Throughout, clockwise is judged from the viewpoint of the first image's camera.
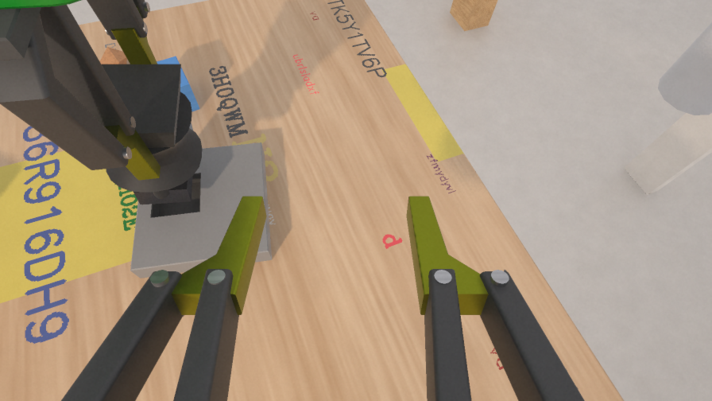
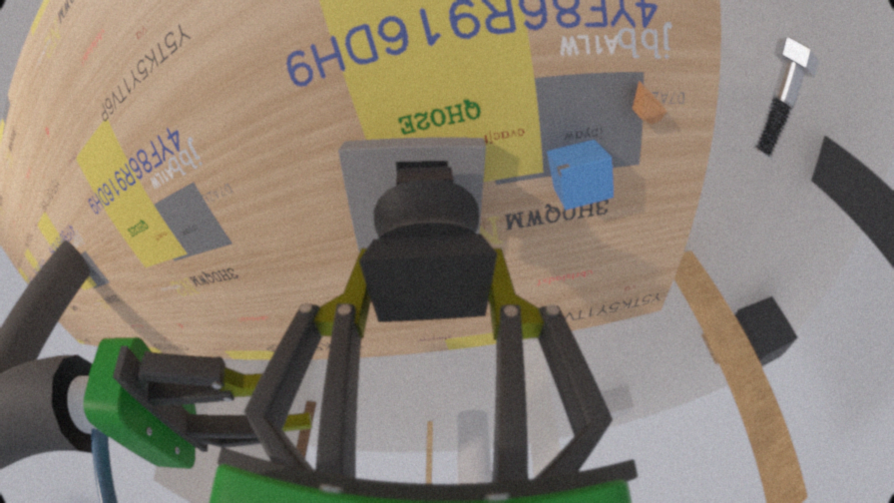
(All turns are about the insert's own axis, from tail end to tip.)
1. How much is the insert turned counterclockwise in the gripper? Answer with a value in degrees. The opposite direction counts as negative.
0
